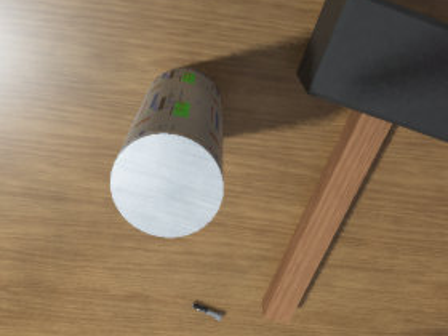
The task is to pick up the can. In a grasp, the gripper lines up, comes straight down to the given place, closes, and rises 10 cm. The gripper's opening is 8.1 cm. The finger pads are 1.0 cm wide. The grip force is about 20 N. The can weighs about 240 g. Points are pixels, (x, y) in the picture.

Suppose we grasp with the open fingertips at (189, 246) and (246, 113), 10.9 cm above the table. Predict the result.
A finger catches its edge, and pushes it aside.
